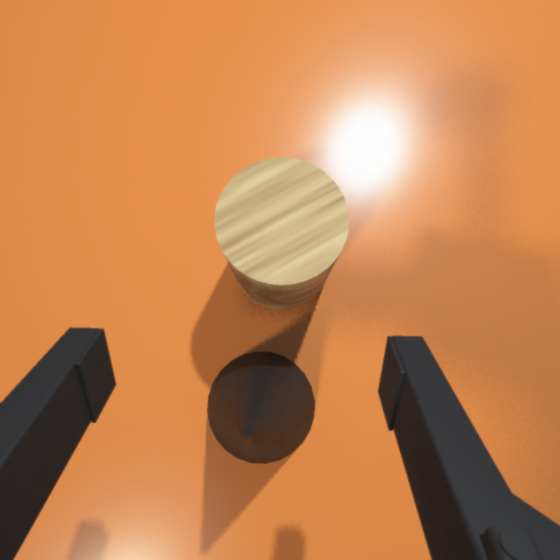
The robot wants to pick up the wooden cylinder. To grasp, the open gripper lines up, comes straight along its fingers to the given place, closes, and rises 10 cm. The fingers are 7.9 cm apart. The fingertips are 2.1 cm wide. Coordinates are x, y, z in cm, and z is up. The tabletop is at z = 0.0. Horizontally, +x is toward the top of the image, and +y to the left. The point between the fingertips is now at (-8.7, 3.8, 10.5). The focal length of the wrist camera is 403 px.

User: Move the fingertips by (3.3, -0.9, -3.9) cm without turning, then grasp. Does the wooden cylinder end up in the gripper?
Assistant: No.

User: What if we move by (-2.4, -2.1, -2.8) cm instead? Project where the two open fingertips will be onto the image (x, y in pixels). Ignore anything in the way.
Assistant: (197, 430) and (426, 436)

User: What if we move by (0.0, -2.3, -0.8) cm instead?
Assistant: (193, 358) and (449, 364)

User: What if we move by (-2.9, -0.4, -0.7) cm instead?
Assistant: (126, 460) and (396, 467)

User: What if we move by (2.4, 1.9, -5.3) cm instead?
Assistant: (121, 305) and (303, 309)

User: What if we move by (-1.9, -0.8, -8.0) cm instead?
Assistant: (192, 402) and (358, 406)

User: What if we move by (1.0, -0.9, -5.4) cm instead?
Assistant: (187, 336) and (371, 341)

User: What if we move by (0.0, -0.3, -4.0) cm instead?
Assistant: (161, 359) and (364, 365)

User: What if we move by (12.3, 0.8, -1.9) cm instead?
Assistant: (138, 48) and (334, 52)
